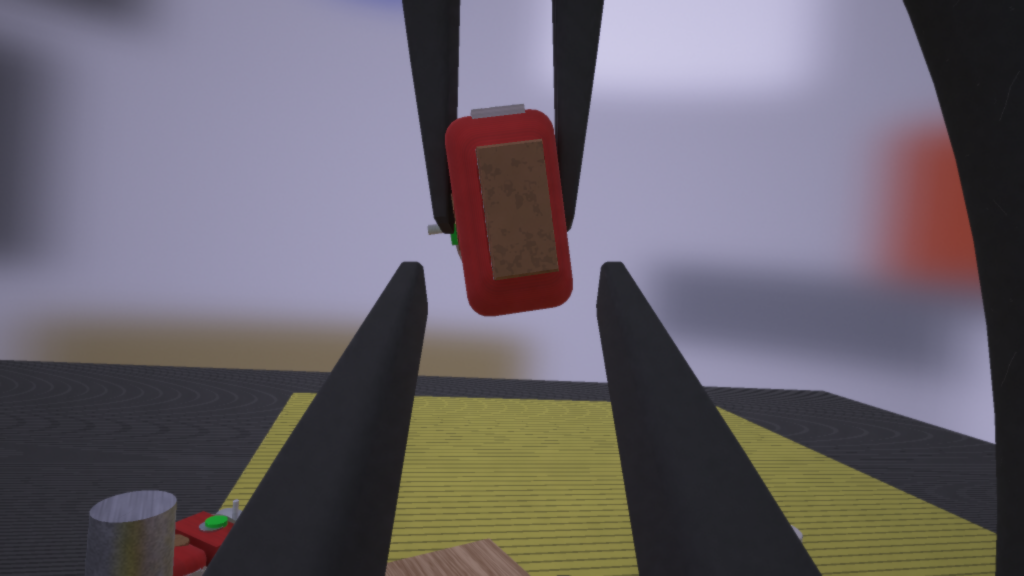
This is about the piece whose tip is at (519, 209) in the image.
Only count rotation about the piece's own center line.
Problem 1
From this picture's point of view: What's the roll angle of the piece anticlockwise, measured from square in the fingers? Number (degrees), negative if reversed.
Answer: +7
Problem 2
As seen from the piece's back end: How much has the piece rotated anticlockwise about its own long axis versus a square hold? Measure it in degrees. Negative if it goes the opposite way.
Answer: -7
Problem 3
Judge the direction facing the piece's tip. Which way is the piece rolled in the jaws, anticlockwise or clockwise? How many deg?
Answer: 7° anticlockwise
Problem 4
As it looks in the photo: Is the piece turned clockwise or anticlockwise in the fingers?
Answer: Anticlockwise
